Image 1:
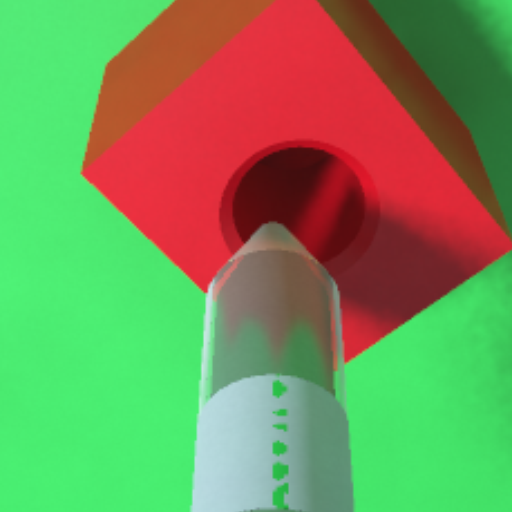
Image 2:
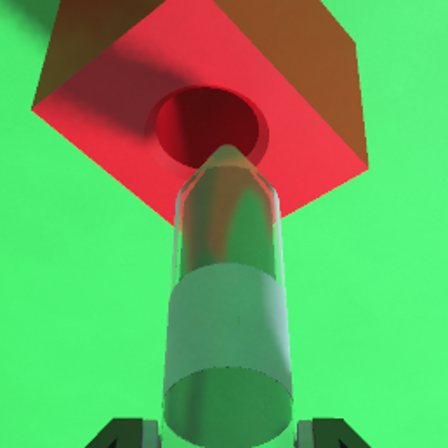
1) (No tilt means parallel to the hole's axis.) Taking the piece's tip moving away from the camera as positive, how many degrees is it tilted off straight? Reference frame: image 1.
-5.7°

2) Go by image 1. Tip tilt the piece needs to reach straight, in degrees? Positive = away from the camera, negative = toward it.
+5.7°

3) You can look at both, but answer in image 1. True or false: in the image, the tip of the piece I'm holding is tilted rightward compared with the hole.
True

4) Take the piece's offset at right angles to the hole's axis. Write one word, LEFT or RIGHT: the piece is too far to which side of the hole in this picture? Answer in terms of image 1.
LEFT

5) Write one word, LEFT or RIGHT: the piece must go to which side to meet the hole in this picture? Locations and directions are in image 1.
RIGHT
